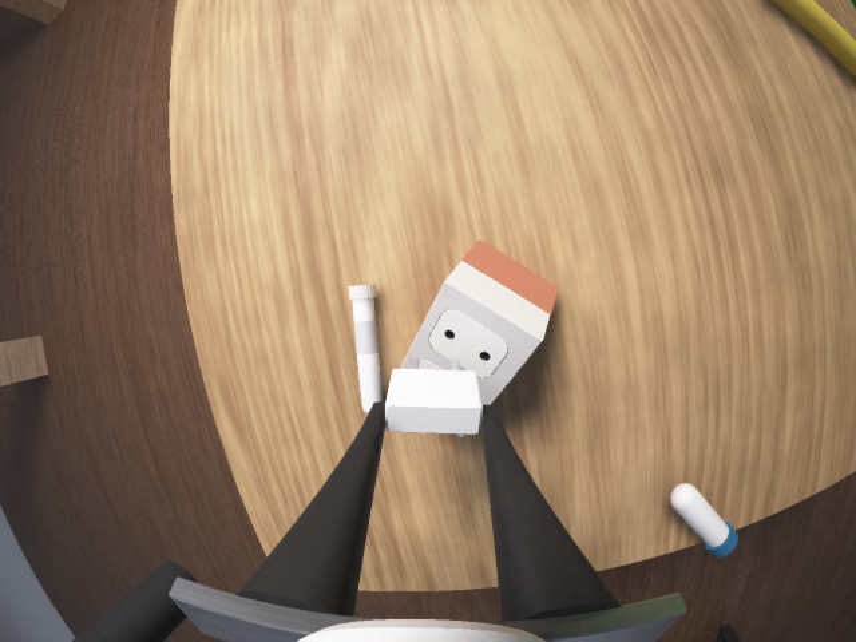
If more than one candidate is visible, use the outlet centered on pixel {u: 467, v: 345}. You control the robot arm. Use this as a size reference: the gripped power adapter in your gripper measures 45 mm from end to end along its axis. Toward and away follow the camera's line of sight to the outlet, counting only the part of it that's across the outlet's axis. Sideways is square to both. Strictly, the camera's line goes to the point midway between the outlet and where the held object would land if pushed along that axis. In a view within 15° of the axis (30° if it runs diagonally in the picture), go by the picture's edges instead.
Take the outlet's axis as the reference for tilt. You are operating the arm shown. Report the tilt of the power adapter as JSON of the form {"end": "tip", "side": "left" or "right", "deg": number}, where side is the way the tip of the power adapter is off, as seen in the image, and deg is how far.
{"end": "tip", "side": "left", "deg": 15}

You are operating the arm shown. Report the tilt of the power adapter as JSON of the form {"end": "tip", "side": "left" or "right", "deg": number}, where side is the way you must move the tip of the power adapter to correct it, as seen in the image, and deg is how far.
{"end": "tip", "side": "right", "deg": 15}

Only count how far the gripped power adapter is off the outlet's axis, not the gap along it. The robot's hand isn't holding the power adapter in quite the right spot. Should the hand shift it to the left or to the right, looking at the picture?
It should shift it to the right.

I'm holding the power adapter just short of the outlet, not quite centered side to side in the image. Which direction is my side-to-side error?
Leftward.

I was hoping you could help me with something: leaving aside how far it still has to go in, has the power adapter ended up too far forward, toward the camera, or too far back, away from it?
back

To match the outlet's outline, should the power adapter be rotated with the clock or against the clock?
with

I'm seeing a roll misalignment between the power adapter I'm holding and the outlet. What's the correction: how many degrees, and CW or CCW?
24° CW

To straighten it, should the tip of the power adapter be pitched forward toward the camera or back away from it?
The tip should be pitched forward toward the camera.

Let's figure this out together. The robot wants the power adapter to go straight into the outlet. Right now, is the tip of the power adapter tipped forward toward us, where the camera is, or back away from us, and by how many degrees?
Back away from us, 18 degrees.
